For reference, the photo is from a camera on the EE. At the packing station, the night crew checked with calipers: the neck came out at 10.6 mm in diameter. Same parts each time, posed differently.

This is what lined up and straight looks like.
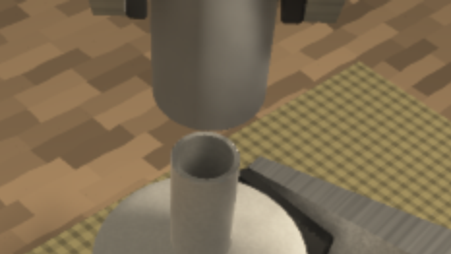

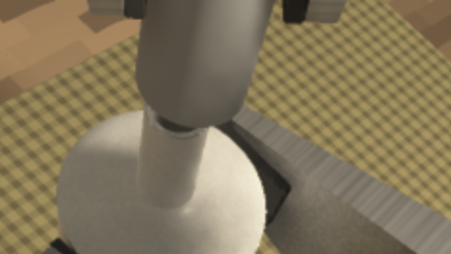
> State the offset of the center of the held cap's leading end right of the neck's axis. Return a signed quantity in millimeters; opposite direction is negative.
1.2
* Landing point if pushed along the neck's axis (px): x=180, y=144

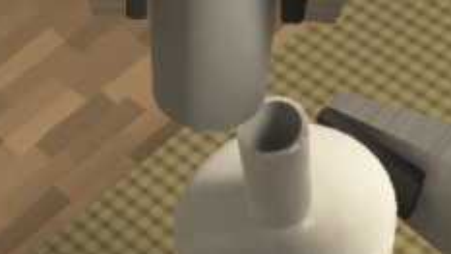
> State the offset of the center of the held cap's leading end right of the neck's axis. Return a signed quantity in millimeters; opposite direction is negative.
-7.9
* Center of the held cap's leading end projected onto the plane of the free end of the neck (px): x=218, y=133

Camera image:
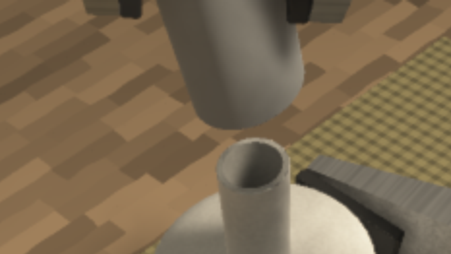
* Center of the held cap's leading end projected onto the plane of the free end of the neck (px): x=251, y=136

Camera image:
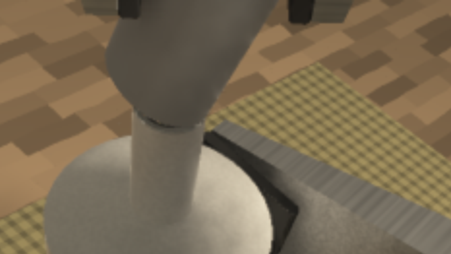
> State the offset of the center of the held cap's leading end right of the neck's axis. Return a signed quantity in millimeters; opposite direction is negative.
-1.9
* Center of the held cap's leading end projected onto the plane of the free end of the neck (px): x=156, y=109
